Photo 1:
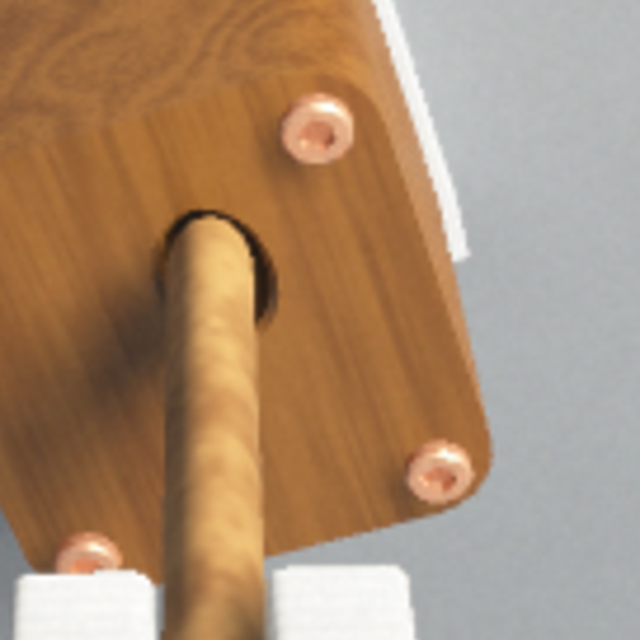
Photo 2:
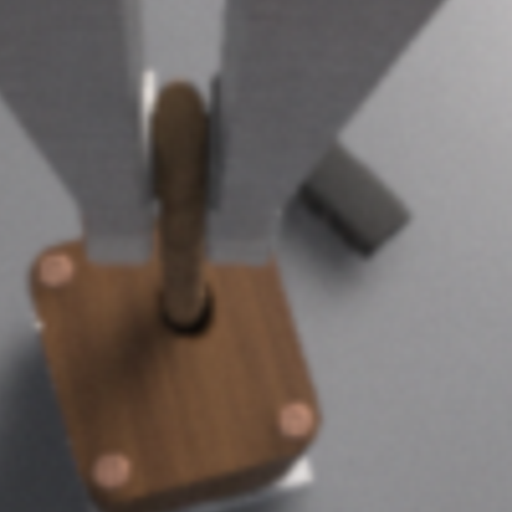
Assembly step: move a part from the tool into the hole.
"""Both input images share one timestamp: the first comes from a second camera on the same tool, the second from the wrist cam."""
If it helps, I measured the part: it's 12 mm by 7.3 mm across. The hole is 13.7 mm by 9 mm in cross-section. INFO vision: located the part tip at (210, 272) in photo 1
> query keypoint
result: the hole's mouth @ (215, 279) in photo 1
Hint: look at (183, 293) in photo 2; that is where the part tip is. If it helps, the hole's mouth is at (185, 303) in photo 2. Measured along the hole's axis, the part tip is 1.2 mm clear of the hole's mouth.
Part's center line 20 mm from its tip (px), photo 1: (211, 418)
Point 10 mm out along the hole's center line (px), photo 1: (219, 348)
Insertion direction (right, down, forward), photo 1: [0.01, -0.51, 0.86]
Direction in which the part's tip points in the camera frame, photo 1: [0.03, -0.52, 0.85]
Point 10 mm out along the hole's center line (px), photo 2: (186, 287)
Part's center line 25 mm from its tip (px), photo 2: (182, 250)
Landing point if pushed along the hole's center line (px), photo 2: (183, 295)
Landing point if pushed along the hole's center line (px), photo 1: (209, 264)
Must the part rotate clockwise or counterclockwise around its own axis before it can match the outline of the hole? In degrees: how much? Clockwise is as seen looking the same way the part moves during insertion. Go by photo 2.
17° counterclockwise
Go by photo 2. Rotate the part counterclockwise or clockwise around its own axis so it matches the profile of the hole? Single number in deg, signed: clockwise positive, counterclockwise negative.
-17
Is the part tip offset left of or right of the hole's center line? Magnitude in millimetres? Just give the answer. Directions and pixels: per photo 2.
1 mm left
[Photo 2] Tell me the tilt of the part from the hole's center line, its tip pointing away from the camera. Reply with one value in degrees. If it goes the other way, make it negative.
1
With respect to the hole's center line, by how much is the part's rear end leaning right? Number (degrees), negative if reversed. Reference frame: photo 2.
-1
